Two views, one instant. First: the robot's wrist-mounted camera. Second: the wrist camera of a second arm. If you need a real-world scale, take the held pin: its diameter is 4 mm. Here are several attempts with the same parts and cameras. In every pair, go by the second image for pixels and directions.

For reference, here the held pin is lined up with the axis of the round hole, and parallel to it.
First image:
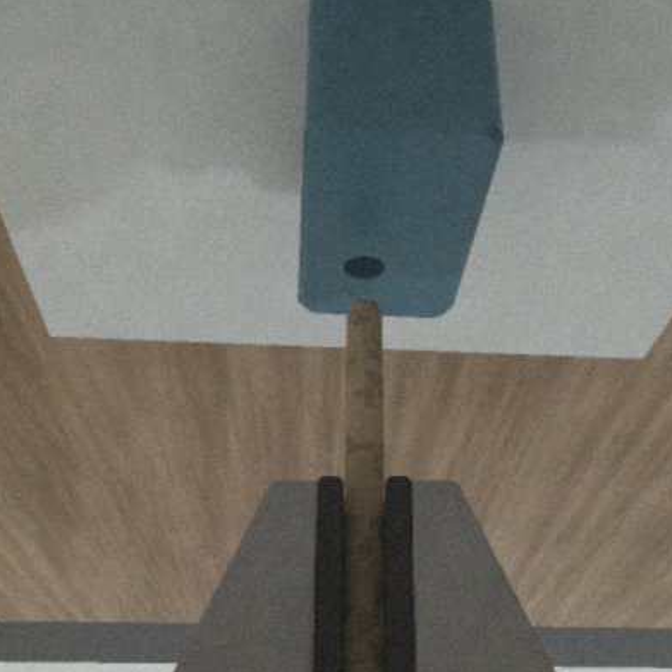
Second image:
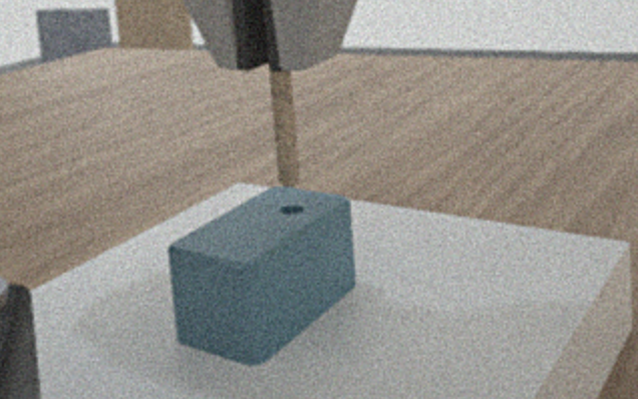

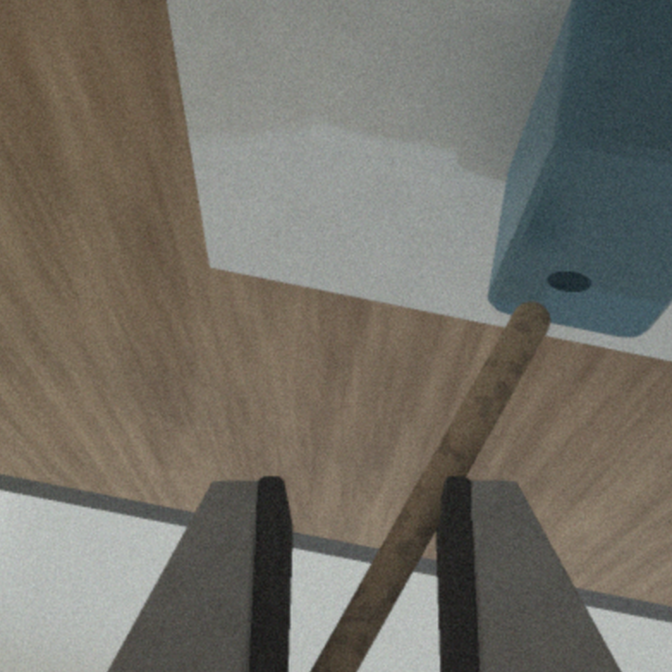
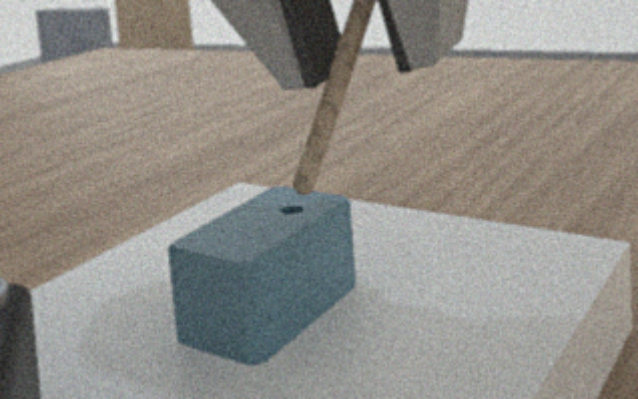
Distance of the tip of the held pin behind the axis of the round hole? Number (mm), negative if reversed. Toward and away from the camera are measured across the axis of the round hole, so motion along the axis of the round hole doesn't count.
-2.3
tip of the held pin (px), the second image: (300, 193)
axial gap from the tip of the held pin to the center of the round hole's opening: 3.8 mm

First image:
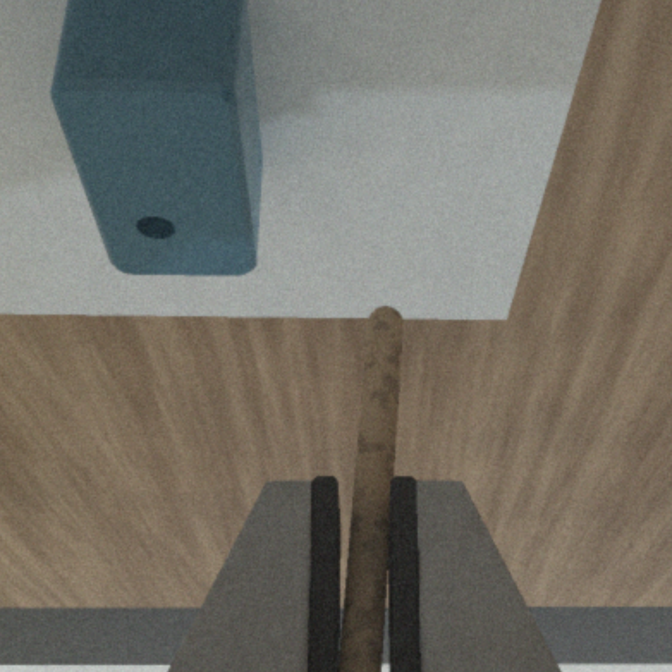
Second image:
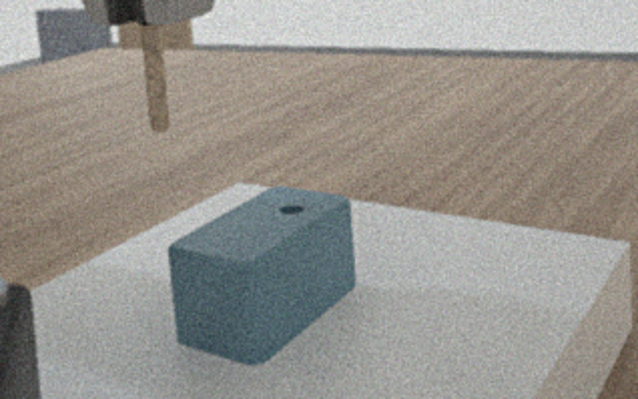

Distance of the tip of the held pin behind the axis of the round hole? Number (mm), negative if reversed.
14.3
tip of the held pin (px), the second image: (160, 133)
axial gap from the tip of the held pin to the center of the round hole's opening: 13.4 mm

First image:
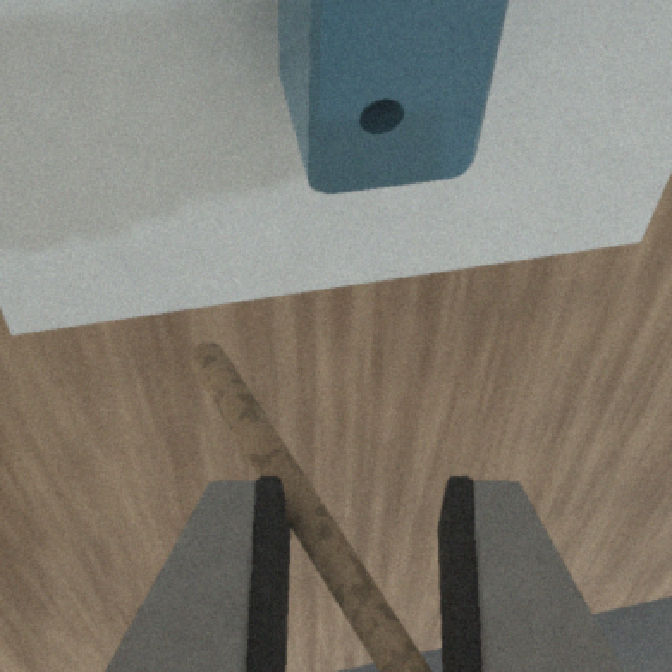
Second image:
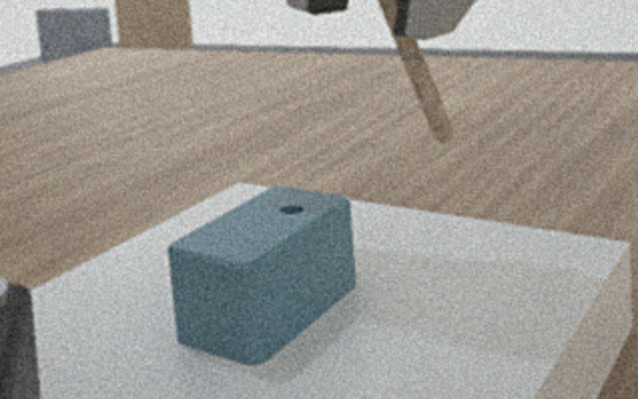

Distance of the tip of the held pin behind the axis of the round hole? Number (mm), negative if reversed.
10.4
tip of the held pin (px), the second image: (447, 141)
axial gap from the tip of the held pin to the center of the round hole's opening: 8.8 mm

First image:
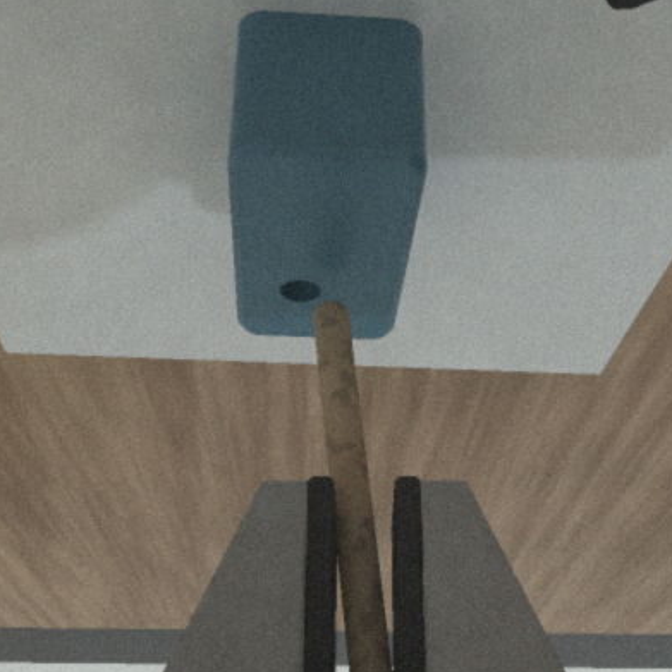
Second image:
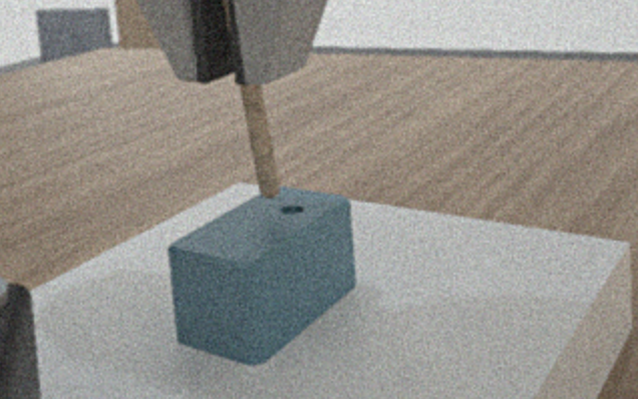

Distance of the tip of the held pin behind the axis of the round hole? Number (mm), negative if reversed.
0.6
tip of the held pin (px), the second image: (271, 198)
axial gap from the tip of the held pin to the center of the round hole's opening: 2.3 mm

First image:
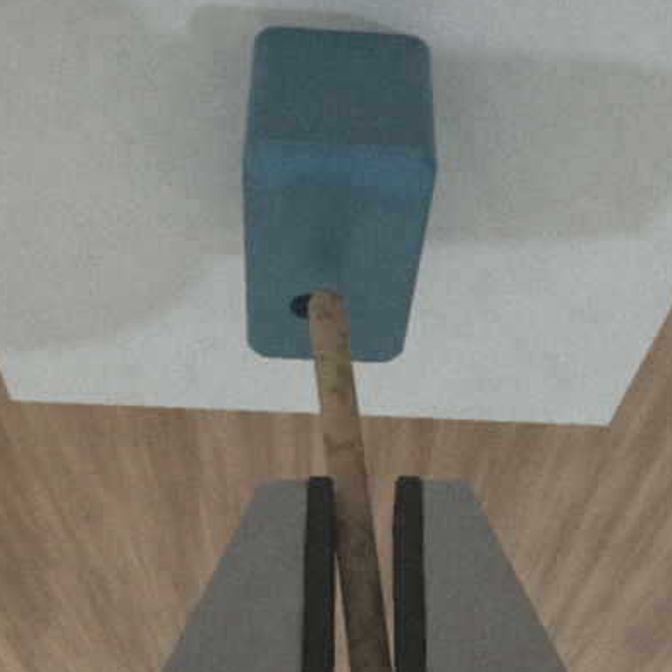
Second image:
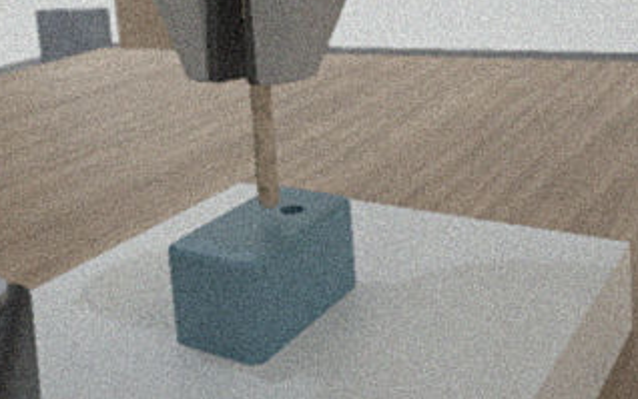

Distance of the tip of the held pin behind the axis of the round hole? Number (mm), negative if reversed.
-3.4
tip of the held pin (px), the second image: (269, 208)
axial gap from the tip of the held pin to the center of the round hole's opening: 1.8 mm
